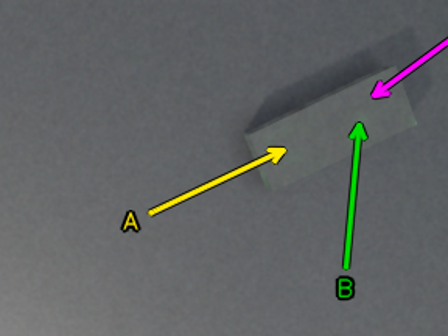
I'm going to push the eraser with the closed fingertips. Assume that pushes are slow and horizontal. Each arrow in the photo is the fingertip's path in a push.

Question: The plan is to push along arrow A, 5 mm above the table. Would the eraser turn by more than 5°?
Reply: No
